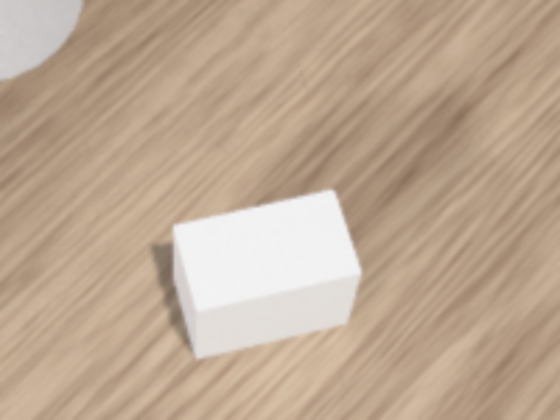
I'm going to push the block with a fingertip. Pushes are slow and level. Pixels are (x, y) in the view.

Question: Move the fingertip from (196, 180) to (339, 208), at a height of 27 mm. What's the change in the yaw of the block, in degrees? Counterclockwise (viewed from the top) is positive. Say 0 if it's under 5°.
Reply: -20
